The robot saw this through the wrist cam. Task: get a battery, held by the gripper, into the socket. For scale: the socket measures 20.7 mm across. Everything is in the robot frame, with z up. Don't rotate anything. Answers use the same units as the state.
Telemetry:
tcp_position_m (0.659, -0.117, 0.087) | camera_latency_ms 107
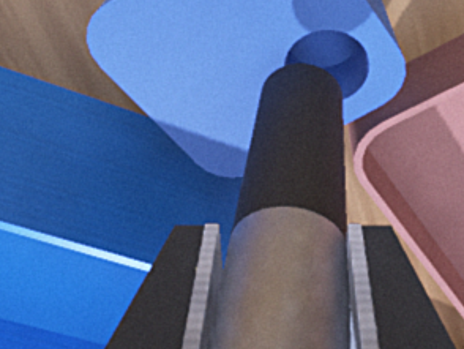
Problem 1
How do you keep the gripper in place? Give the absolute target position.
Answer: (0.659, -0.117, 0.087)

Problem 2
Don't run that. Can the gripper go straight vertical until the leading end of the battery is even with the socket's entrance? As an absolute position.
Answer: (0.659, -0.117, 0.076)
